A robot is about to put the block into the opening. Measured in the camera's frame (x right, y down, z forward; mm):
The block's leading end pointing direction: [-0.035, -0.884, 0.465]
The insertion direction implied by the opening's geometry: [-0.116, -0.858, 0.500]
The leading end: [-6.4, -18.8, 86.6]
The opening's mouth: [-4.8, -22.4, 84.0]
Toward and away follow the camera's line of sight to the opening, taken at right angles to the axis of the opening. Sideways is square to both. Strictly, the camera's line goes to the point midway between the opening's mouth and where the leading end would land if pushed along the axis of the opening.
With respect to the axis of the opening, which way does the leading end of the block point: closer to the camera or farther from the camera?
closer

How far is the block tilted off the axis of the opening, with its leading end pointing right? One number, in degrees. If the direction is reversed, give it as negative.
+4.7

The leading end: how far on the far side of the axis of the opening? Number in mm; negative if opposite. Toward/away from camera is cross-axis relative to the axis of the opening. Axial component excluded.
+4

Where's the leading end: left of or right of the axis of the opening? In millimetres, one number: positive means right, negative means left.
-2
